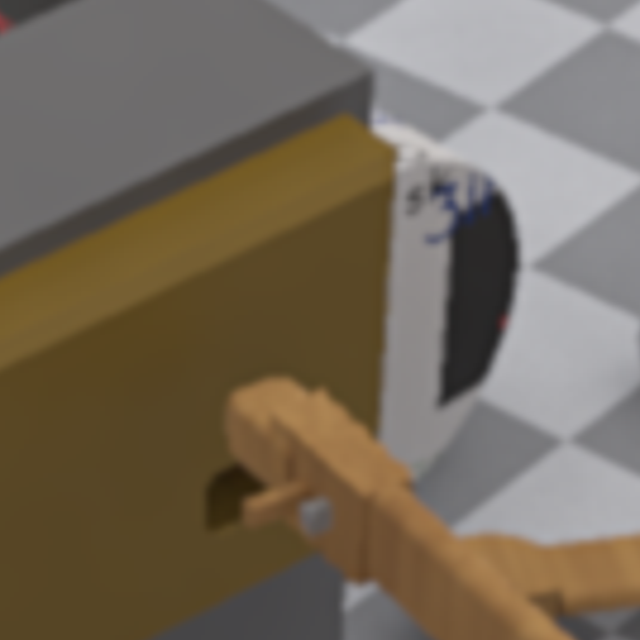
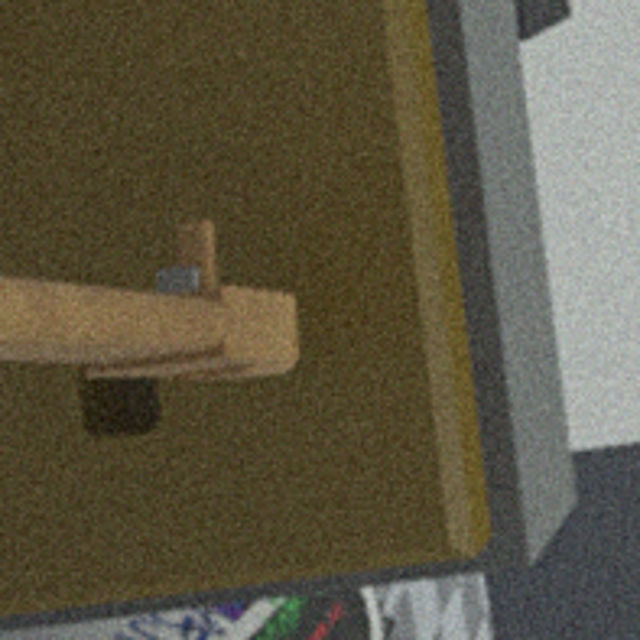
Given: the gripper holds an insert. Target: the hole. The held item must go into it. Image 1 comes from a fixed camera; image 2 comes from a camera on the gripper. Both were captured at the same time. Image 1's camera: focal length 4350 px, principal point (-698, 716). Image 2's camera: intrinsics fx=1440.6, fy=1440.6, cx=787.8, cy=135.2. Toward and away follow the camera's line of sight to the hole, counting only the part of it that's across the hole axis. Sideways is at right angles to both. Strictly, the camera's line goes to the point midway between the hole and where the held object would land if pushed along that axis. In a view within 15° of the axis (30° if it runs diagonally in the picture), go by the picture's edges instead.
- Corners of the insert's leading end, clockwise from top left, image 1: (228, 394), (279, 375), (278, 423), (227, 442)
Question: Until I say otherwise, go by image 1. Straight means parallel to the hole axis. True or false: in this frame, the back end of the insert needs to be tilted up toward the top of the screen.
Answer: True
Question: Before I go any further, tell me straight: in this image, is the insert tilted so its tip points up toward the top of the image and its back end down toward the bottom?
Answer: Yes
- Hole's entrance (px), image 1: (237, 493)
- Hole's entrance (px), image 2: (117, 394)
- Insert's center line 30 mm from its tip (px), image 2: (39, 324)
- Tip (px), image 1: (253, 409)
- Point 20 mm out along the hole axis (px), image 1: (416, 631)
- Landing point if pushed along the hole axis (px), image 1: (206, 374)
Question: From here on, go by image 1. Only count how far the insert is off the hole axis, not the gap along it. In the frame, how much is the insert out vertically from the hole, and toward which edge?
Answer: 6 mm, toward the top edge
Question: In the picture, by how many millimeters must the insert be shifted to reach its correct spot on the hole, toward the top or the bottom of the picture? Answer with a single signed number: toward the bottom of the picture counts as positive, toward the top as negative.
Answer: +6 mm
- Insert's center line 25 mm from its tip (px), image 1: (451, 593)
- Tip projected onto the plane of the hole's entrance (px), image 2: (288, 328)
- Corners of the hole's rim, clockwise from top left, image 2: (72, 359), (152, 349), (162, 430), (81, 440)
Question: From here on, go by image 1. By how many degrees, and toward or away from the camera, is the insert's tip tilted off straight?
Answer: 7 degrees, away from the camera.
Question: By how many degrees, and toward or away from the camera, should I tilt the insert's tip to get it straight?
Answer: 7 degrees, toward the camera.
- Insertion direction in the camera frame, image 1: [-0.50, -0.54, 0.68]
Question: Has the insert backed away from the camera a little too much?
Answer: No
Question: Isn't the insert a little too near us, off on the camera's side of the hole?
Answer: Yes
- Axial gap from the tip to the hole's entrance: 5 mm
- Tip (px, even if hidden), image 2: (260, 336)
